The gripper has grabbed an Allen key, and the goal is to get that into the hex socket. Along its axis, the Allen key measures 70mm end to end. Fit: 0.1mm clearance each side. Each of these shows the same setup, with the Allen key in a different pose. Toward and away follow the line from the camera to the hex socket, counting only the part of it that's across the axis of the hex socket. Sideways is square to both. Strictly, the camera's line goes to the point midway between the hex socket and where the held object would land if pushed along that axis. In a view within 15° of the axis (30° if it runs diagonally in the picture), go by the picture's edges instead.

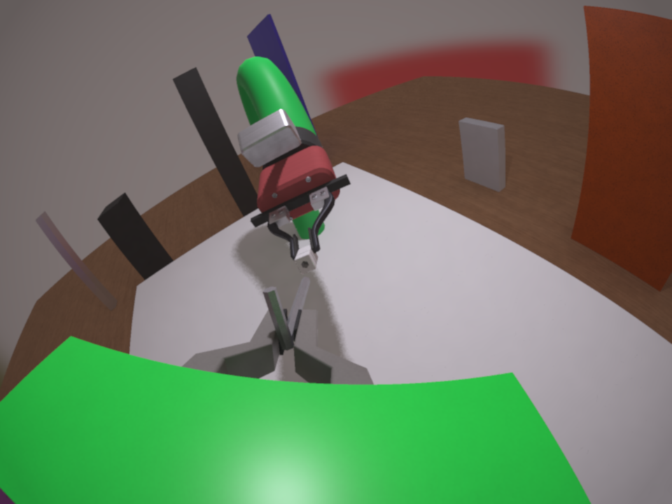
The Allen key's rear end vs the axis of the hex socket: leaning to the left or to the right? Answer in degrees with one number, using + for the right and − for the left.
-1
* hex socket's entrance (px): [305, 264]
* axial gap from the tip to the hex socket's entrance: 24 mm

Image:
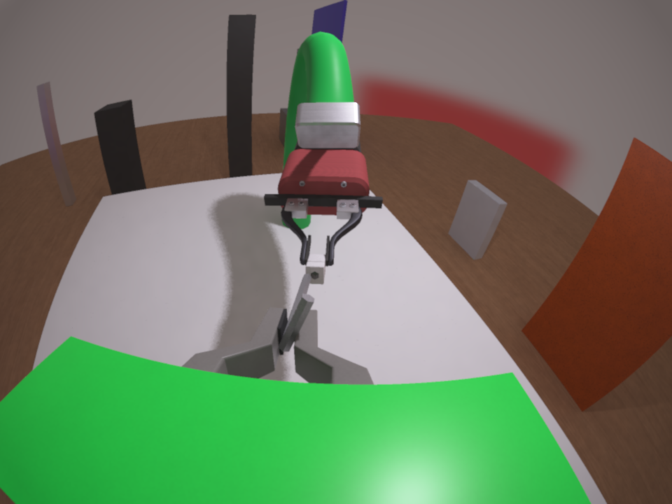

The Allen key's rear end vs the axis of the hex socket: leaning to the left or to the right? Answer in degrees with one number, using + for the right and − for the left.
-1

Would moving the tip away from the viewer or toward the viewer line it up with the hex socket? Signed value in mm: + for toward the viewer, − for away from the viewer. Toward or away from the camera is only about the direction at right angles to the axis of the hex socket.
1
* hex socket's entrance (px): [314, 275]
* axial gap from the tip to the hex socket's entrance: 2 mm

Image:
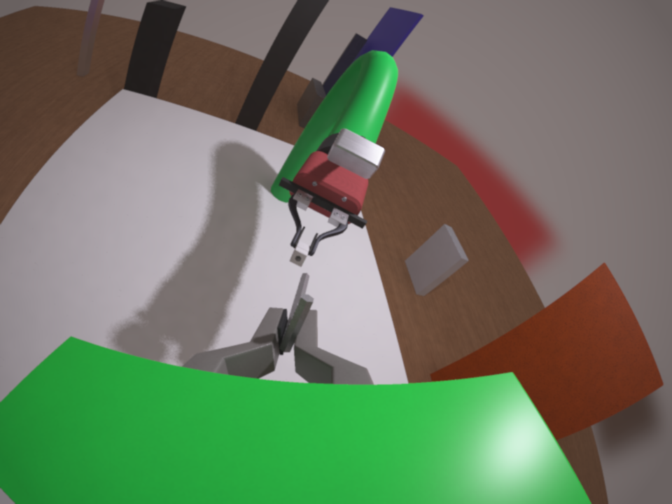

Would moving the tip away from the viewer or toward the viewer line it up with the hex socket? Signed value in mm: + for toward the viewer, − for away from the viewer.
-17
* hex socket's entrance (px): [298, 258]
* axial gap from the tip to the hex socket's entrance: 60 mm

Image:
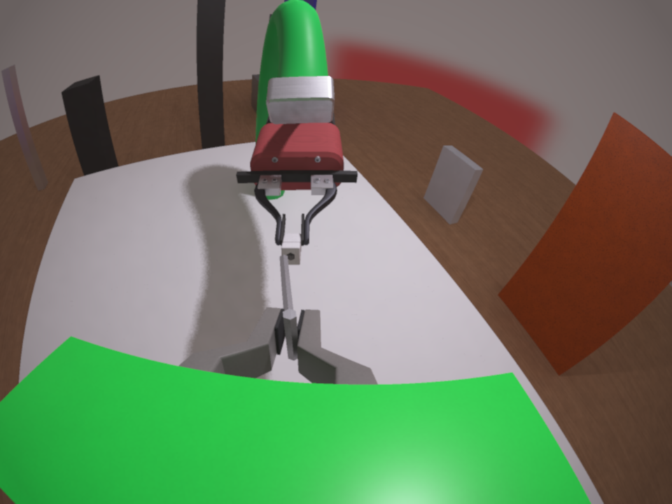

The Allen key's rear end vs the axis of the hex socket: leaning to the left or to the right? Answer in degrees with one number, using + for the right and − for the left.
9

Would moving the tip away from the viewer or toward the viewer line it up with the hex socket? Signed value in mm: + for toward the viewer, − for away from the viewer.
-2
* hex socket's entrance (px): [290, 256]
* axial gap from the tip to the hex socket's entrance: 6 mm

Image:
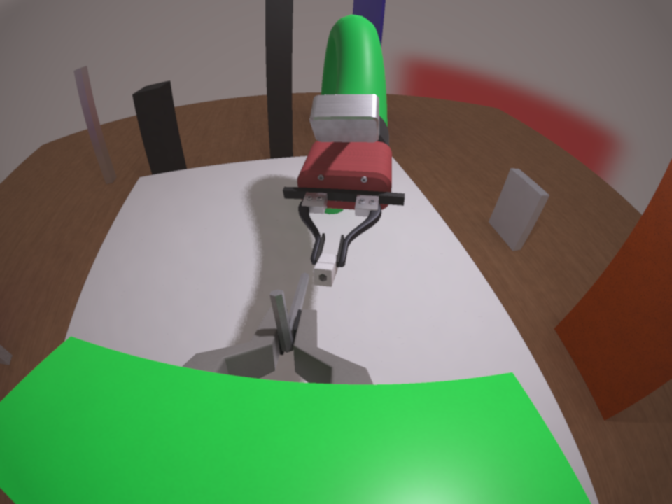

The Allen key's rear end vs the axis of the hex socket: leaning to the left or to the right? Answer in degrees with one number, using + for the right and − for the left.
6
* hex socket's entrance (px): [322, 277]
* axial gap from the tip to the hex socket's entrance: 1 mm

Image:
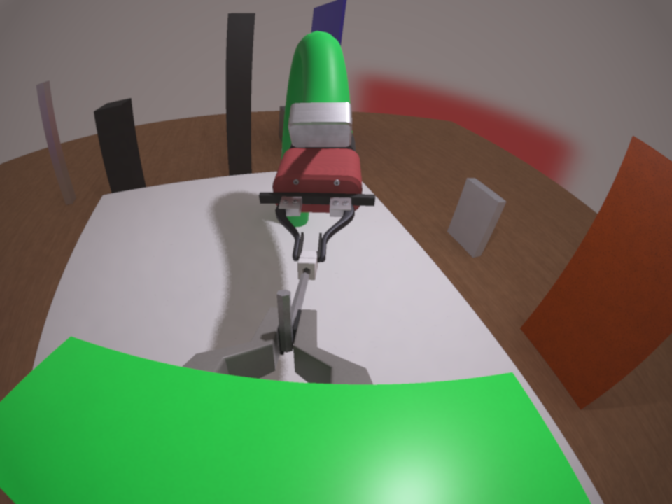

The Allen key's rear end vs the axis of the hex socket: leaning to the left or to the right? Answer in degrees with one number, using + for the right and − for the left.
0

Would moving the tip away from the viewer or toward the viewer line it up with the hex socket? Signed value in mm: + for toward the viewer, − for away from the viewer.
0
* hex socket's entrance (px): [306, 271]
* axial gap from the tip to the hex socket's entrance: 7 mm
